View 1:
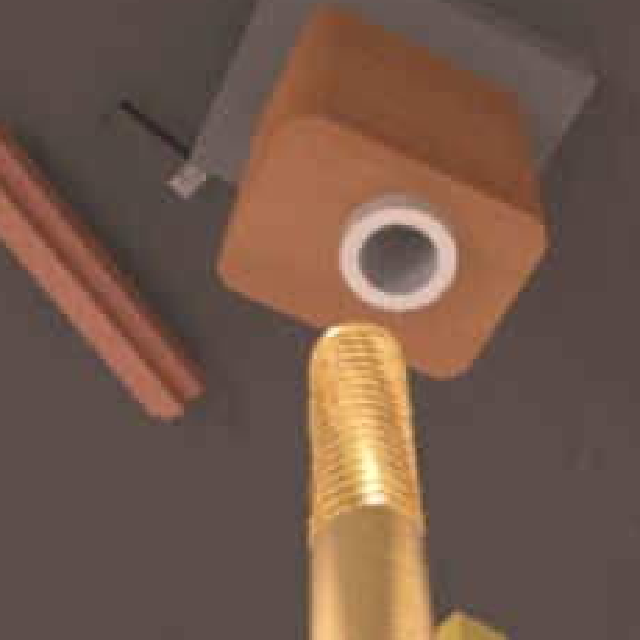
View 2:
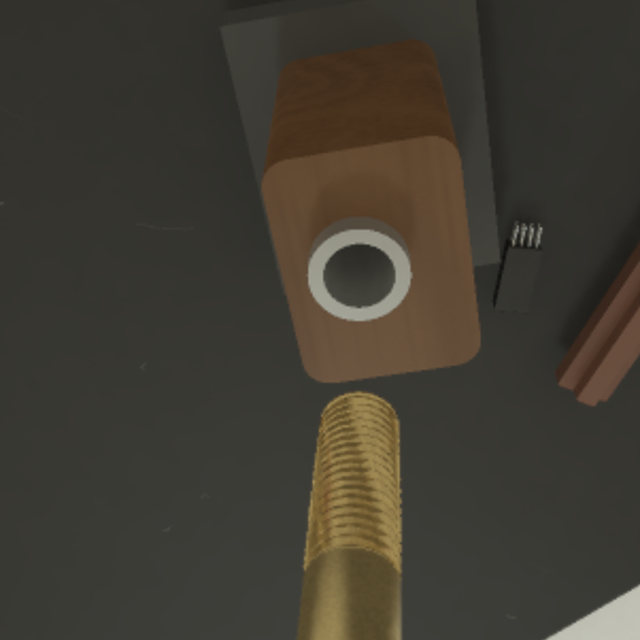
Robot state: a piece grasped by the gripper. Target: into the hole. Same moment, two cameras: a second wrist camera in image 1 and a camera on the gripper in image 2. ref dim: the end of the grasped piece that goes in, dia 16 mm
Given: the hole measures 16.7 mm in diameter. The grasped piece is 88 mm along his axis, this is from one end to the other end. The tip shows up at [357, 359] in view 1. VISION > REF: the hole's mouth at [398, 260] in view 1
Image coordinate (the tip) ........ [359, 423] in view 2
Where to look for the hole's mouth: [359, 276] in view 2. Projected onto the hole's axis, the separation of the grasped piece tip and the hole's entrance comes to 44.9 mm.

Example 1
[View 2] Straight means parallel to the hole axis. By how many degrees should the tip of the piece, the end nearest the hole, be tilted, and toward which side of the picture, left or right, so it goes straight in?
2° to the left
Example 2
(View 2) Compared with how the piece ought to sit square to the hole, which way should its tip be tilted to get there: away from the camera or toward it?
Toward it
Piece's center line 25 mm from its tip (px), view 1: [362, 450]
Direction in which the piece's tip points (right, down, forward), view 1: [-0.04, -0.54, 0.84]
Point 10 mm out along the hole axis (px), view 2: [360, 298]
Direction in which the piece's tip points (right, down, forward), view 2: [0.04, -0.53, 0.85]
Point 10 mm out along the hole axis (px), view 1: [397, 284]
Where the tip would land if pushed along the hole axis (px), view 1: [366, 236]
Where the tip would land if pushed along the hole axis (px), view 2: [356, 308]
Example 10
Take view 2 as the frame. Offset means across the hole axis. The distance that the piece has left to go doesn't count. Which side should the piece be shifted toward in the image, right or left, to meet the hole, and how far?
Right, 0.8 mm
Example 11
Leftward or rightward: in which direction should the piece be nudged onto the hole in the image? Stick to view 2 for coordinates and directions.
Rightward
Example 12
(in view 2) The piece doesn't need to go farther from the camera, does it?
No, it doesn't.
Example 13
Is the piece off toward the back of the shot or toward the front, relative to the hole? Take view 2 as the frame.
Toward the back
